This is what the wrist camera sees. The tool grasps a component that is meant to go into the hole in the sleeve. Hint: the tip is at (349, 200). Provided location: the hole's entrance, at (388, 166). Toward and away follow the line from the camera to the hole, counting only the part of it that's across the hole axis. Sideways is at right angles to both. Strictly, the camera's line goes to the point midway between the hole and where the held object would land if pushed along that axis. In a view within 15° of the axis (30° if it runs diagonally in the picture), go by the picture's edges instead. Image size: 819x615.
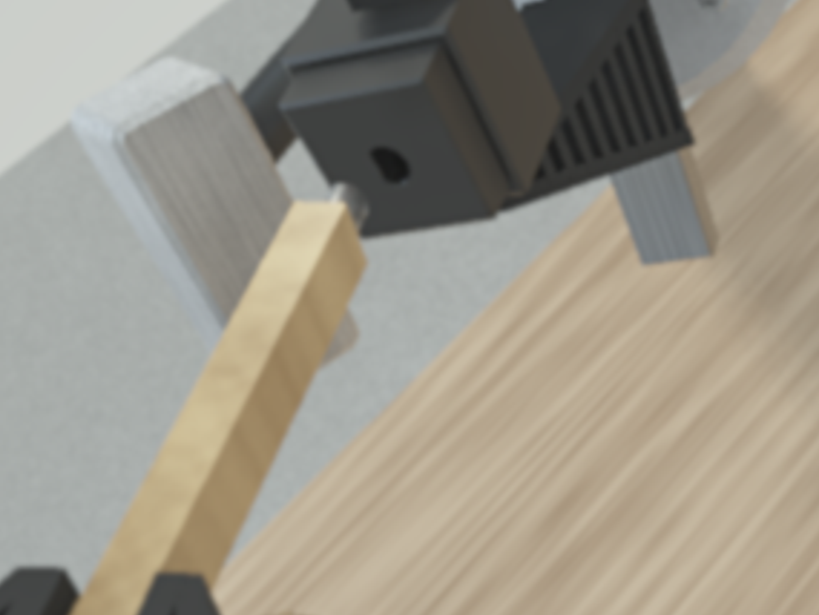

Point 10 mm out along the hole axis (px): (359, 224)
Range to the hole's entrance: 16.5 cm
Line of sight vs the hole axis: 42 degrees
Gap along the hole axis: 8.9 mm
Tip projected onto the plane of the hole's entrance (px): (375, 148)
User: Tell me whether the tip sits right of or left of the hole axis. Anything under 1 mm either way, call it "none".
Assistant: Left
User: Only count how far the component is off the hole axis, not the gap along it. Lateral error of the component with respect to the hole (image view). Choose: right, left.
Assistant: Left
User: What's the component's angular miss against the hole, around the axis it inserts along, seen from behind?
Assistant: 12 degrees clockwise
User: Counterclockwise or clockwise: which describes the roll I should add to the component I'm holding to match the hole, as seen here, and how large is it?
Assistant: Counterclockwise, 12°.
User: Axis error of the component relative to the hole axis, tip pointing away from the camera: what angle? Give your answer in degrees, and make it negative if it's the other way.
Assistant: 0
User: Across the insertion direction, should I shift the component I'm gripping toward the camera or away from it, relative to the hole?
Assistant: I should shift it away from the camera.
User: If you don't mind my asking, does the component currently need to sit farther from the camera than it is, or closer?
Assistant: farther
